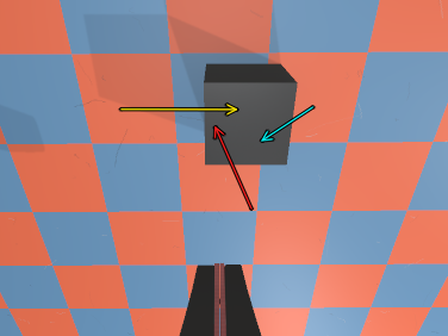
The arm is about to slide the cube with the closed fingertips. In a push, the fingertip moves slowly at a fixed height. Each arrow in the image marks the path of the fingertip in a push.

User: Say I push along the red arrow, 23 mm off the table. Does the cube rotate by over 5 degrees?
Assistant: Yes.
